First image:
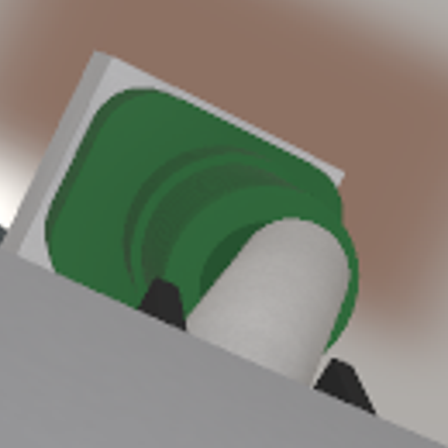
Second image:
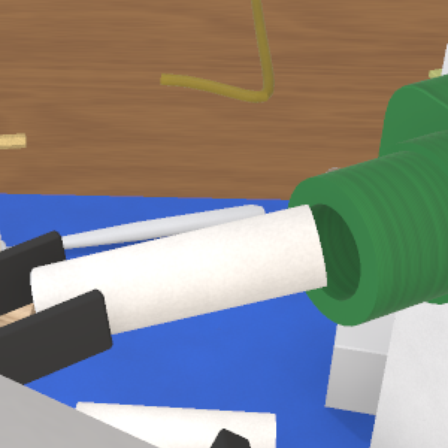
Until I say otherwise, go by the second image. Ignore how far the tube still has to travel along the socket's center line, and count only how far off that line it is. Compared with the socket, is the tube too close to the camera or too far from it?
Too close

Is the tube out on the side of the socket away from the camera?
No

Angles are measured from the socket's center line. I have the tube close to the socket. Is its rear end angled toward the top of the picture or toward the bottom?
Top

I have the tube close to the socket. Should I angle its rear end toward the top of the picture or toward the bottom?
Bottom

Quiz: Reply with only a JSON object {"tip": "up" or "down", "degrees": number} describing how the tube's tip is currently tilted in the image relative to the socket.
{"tip": "down", "degrees": 5}

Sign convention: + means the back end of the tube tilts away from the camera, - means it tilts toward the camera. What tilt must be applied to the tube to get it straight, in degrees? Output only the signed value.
-26

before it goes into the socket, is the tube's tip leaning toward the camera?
yes

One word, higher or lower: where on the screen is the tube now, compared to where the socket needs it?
higher

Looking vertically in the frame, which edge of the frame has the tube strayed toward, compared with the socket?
The top edge
